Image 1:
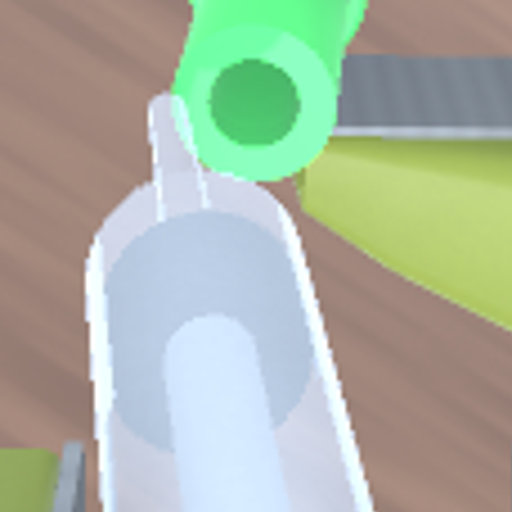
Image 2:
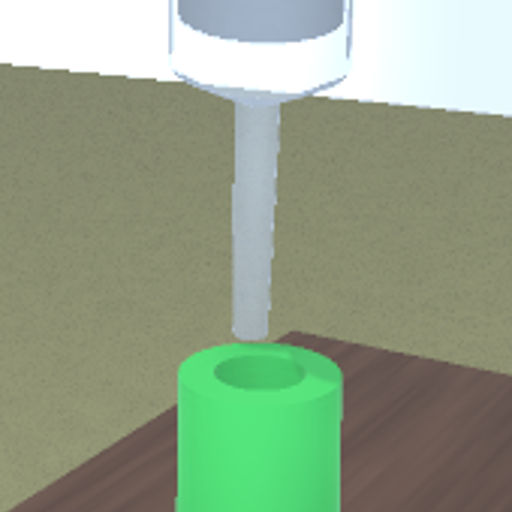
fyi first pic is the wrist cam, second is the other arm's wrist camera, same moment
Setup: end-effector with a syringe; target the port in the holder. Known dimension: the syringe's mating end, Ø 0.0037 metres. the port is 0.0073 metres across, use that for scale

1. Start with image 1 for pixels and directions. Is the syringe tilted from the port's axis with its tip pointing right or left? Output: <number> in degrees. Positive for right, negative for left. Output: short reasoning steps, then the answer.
Tip at [166, 111]
30 mm back along its center line: [203, 322]
If it were straight, that would be at [102, 326]
The difference has a component of 96.9 px right
At about 15.64 px/mm, that's 96.9 / 15.64 = 6.2 mm
Its back end leans asin(6.2 / 30) = 12° that way, so its tip points left
Answer: -12

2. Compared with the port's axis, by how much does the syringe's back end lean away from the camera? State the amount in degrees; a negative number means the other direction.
-3

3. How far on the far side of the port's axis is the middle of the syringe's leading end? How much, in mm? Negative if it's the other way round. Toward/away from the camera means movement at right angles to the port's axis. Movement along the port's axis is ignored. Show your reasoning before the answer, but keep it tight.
Image 1: tip at [166, 111], port at [253, 103]
Image 2: tip at [250, 331], port at [259, 372]
Let g be the gap along the axis, d the offset away from image 1's camera, and s the offset to the right in image 1
s ≈ -6.4 mm
In image 1 it looks 1.9 mm out along the axis: 0.44 g + 0.9 d + 0.04 s = 1.9
In image 2 it looks 3.2 mm out along the axis: 0.93 g + 0.06 d - 0.36 s = 3.2
Solving: g = 0.8 mm, d = 2.0 mm
Answer: +2.0

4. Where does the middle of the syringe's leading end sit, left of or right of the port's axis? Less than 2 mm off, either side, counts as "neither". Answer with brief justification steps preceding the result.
Tip at [166, 111], port at [253, 103]
Gap along the axis ≈ 0.9 mm
Pushed straight in, it lands at [168, 105]
Its miss has a component of 82.3 px left
Scale that way ≈ 12.77 px/mm
Offset = 82.3 / 12.77 = 6.4 mm
Answer: left
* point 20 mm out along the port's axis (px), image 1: [225, 236]
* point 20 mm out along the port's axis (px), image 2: [263, 121]
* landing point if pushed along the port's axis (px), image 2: [249, 341]

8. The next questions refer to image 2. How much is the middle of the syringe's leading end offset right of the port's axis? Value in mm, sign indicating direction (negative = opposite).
-0.8

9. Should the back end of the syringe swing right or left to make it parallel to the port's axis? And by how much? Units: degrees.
1° left
